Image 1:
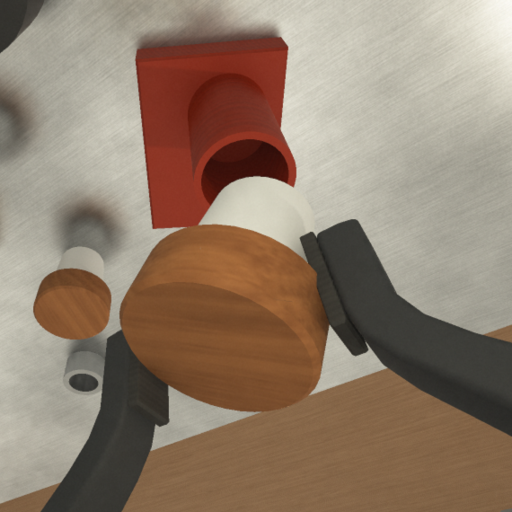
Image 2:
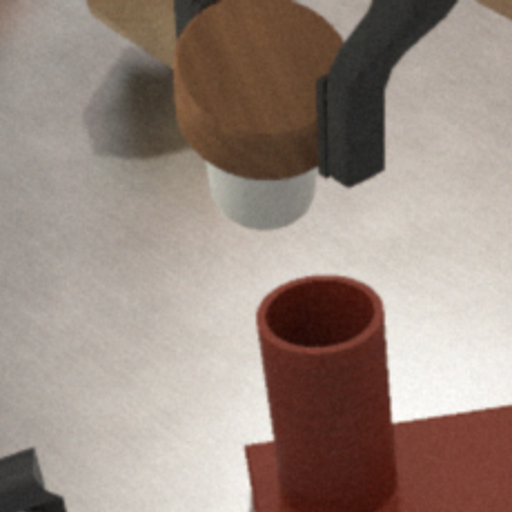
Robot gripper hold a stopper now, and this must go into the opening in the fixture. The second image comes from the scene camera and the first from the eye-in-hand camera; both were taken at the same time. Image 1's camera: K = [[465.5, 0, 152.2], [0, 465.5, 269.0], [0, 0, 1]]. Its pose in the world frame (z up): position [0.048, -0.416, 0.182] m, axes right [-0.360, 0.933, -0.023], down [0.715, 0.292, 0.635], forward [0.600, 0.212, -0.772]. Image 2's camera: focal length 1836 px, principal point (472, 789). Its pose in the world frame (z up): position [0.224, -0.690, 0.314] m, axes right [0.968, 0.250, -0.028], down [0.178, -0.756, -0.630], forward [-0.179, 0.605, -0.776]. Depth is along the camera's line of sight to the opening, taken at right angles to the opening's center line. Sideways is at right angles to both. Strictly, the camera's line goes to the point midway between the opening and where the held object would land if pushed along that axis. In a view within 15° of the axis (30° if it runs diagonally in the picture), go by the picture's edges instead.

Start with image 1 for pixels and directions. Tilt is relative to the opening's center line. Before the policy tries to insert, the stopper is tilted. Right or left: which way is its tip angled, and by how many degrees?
Right, 22 degrees

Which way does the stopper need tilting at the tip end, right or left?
Left

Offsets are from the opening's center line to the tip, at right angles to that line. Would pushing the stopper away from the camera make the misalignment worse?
No
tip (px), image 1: (261, 220)
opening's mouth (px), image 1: (244, 180)
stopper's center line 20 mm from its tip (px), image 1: (237, 284)
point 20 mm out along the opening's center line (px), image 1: (254, 219)
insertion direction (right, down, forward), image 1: [0.02, -0.64, 0.77]
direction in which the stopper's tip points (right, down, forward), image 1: [0.38, -0.66, 0.65]
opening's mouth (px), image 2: (320, 313)
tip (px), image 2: (262, 186)
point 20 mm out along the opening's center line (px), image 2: (311, 235)
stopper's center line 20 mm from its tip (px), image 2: (263, 122)
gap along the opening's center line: 34.0 mm
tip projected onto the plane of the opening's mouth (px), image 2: (280, 321)
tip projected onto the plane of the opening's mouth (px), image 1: (241, 150)
